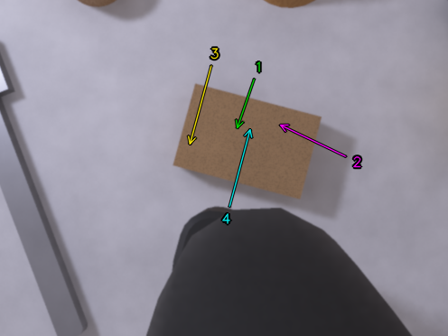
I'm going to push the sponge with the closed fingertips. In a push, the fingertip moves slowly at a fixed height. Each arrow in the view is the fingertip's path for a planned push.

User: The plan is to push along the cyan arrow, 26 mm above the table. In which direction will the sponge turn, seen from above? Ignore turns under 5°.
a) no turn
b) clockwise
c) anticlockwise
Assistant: a

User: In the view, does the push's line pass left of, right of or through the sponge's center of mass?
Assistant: Through it

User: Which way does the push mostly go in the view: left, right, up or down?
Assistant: up

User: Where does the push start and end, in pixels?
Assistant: From [229, 206] to [250, 129]
